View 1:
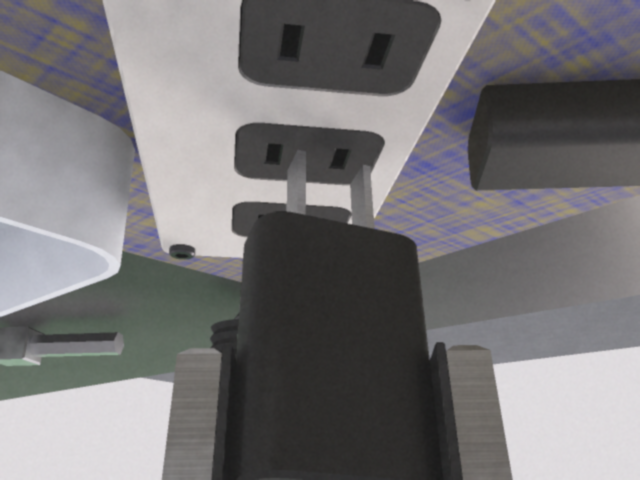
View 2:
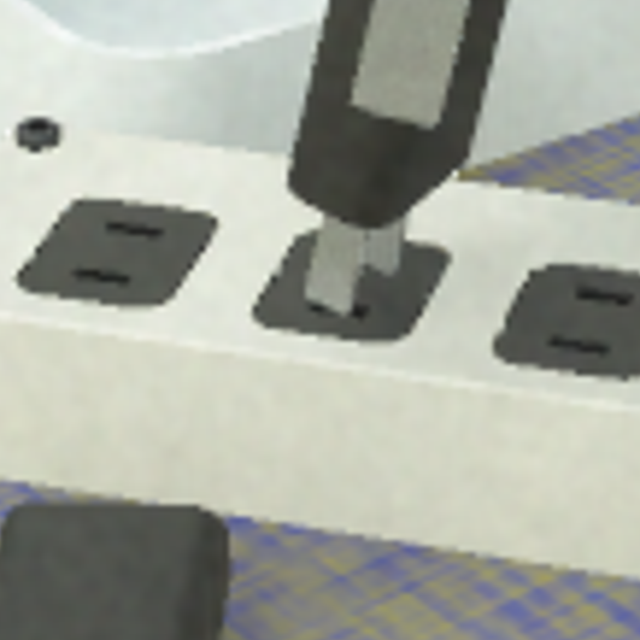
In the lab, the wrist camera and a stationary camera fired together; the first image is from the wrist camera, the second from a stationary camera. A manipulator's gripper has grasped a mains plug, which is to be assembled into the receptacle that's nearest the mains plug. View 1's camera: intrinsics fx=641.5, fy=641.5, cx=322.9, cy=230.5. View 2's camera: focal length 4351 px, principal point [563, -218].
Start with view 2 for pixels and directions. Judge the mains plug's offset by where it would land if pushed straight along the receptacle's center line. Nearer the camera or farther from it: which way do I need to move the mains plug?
Farther from it.

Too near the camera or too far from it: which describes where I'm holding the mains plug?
Too near the camera.

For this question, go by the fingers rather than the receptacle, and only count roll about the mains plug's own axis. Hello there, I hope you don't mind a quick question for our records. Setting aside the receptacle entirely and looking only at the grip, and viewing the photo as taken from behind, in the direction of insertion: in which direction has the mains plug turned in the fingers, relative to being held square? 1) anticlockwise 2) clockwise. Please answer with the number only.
2

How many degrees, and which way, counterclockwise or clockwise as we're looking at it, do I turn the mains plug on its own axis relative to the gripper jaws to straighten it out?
20 degrees counterclockwise

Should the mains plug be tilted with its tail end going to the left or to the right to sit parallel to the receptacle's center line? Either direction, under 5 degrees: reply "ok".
left

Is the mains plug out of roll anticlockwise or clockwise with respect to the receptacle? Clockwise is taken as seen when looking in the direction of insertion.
clockwise

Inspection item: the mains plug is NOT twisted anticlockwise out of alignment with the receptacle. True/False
True

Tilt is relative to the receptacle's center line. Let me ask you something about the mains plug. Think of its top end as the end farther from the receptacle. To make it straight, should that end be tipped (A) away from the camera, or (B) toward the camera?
A
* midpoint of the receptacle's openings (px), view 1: [306, 156]
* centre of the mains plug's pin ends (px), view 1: [328, 166]
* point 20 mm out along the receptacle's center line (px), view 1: [305, 256]
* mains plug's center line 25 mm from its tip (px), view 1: [331, 283]
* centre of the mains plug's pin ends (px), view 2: [350, 285]
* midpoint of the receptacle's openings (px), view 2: [352, 284]
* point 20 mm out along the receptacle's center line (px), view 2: [351, 151]
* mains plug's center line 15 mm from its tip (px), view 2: [373, 189]
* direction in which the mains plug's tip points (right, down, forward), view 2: [-0.22, 0.88, 0.43]
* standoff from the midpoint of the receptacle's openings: 2.4 mm
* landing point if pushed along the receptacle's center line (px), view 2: [350, 301]
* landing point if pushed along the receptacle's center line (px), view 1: [328, 155]

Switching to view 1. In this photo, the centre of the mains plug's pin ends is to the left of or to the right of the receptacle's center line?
right

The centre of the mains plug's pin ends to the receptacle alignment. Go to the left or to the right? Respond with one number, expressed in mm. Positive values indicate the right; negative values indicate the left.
-4.2
